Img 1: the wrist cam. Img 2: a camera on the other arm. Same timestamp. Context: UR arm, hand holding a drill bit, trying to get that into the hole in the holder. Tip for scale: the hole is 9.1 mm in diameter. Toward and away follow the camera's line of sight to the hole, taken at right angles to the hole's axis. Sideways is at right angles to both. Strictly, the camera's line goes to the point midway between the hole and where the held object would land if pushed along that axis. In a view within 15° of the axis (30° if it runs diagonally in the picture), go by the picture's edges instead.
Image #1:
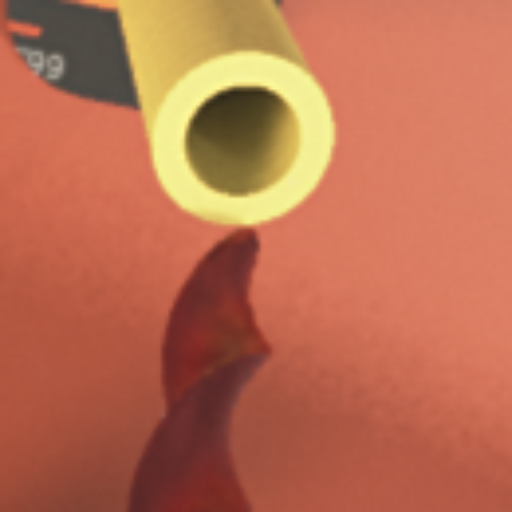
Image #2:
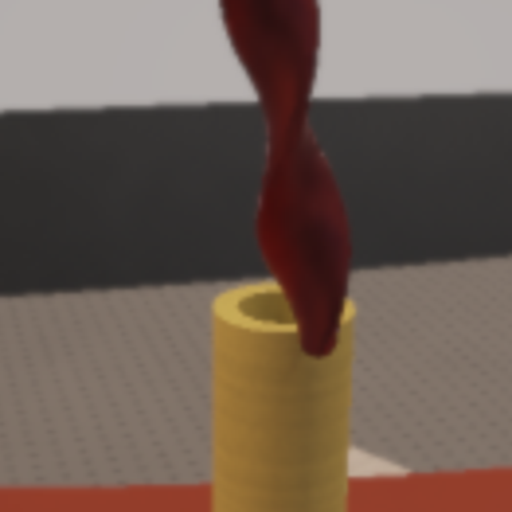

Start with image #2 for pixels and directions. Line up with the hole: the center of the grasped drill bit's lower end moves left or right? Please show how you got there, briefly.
Leading end at [318, 336], hole at [283, 306]
Gap along the axis ≈ 0.9 mm
Pushed straight in, it lands at [318, 345]
Its miss has a component of 35.5 px right
Scale that way ≈ 10.68 px/mm
Offset = 35.5 / 10.68 = 3.3 mm
So: left
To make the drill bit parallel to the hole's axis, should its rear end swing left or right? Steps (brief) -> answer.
Leading end at [318, 336]
30 mm back along its center line: [270, 14]
If it were straight, that would be at [329, 2]
The difference has a component of 58.4 px left
At about 12.07 px/mm, that's 58.4 / 12.07 = 4.8 mm
Its rear end leans asin(4.8 / 30) = 9° that way, so its leading end points right
So: right
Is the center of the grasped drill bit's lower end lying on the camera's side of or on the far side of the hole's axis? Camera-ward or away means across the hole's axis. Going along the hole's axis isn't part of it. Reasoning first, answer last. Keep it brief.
Image #2: leading end at [318, 336], hole at [283, 306]
Image #1: leading end at [230, 268], hole at [242, 141]
Let g be the gap along the axis, d the offset away from image #2's camera, and s the offset to the right in image #2
s ≈ 3.3 mm
In image #2 it looks -2.6 mm out along the axis: 0.94 g + 0.35 d = -2.6
In image #1 it looks 9.0 mm out along the axis: 0.38 g - 0.67 d + 0.64 s = 9.0
Solving: g = 0.9 mm, d = -9.8 mm
So: camera's side
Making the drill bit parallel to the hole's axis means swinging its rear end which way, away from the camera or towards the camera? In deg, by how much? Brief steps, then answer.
If it were straight, the drill bit would be seen about 68° from end-on
It's seen about 61° from end-on
Its rear end leans 68 - 61 = 7° towards the camera, so its leading end points away from the camera
So: away, 7°
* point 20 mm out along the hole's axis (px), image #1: [282, 249]
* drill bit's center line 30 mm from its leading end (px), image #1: [194, 488]
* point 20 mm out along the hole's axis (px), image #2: [289, 105]
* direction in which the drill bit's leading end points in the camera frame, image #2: [0.13, 0.94, 0.33]
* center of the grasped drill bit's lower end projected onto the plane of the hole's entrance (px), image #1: [228, 264]
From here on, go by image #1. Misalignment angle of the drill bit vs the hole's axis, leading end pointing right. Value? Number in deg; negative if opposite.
12
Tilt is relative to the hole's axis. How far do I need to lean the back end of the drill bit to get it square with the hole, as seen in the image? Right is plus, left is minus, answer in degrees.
12°
